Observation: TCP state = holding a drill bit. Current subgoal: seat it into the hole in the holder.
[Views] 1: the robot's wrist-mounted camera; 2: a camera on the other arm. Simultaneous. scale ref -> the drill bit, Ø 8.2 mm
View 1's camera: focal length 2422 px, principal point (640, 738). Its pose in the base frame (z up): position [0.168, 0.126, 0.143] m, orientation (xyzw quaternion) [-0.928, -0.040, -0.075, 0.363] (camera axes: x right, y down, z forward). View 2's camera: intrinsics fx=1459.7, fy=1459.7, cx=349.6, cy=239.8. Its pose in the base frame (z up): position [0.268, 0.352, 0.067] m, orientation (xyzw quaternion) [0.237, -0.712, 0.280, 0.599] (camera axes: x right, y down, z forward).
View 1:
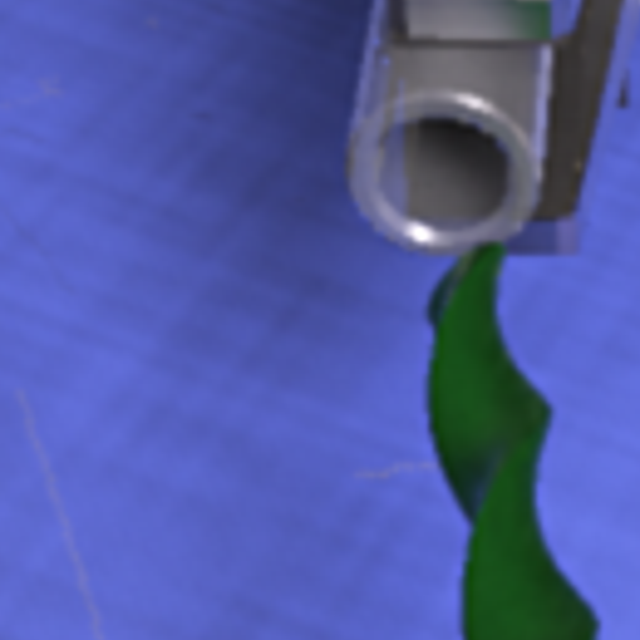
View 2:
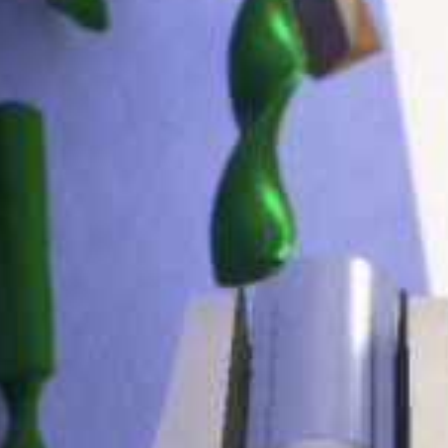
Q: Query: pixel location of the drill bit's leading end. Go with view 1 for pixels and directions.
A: (465, 284)
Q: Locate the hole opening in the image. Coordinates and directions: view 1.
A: (442, 180)
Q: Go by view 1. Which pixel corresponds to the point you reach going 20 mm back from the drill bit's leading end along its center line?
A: (500, 465)
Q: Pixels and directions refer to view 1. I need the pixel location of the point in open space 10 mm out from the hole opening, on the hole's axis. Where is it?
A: (431, 268)
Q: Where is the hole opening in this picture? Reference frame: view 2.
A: (325, 299)
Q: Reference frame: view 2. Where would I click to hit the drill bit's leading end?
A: (249, 272)
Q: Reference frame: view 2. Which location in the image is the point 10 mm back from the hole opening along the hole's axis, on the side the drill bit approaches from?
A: (327, 220)
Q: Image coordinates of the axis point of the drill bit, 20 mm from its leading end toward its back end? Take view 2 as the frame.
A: (263, 101)
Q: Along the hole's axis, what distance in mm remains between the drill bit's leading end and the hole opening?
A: 2.0 mm
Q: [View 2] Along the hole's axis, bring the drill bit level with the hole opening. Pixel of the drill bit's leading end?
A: (247, 289)
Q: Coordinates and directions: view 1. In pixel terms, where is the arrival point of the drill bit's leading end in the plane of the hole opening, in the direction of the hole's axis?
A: (467, 267)
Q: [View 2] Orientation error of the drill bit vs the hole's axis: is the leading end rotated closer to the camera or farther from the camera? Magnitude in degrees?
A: 10° farther
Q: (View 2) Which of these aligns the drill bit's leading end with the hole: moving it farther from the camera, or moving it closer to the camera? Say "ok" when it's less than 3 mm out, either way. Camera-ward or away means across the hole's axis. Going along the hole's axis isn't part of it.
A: ok
